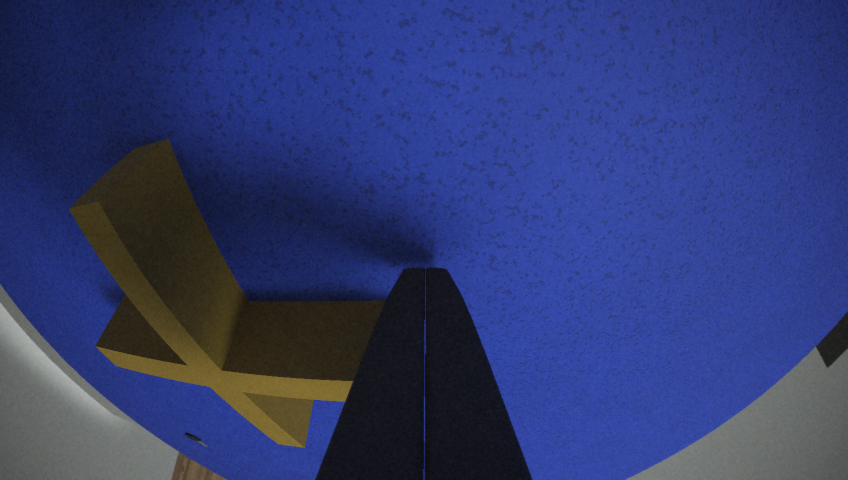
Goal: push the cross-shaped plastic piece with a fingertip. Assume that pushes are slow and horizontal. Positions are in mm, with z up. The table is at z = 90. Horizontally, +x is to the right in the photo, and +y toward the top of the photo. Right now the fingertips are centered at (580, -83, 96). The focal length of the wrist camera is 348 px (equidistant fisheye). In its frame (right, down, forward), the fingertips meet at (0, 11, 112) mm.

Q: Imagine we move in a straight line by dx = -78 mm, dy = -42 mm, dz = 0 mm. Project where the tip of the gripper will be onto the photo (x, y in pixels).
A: (250, 335)

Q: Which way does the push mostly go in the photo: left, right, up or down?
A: left

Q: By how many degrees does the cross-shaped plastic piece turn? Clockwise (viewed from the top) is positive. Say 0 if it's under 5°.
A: 9

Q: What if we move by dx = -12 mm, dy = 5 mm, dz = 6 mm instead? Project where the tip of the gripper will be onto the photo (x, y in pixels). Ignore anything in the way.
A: (384, 276)
